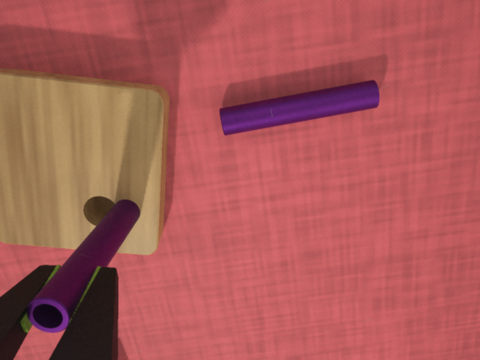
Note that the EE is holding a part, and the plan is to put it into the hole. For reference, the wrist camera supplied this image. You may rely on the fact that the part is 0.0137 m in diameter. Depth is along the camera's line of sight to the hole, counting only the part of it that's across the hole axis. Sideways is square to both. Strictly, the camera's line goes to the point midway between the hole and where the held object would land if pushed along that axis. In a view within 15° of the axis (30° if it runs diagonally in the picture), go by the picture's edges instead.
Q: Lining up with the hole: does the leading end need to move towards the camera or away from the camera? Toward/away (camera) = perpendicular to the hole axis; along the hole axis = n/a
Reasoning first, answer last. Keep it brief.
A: Leading end at (126, 211), hole at (100, 211)
Gap along the axis ≈ 0.6 mm
Pushed straight in, it lands at (127, 211)
Its miss has a component of 13.9 px towards the camera
Scale that way ≈ 1.75 px/mm
Offset = 13.9 / 1.75 = 7.9 mm
So: away

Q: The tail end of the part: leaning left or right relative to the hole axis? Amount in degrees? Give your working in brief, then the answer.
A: Leading end at (126, 211)
50 mm back along its center line: (84, 268)
If it were straight, that would be at (92, 269)
The difference has a component of 7.5 px left
At about 2.72 px/mm, that's 7.5 / 2.72 = 2.8 mm
Its tail end leans asin(2.8 / 50) = 3° that way, so its leading end points right
So: 3° left
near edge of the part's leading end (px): (133, 201)
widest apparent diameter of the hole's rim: 36 px
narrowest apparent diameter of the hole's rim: 30 px
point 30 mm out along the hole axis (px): (78, 242)
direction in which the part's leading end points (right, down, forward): [0.03, -0.34, 0.94]
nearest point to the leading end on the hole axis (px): (100, 212)
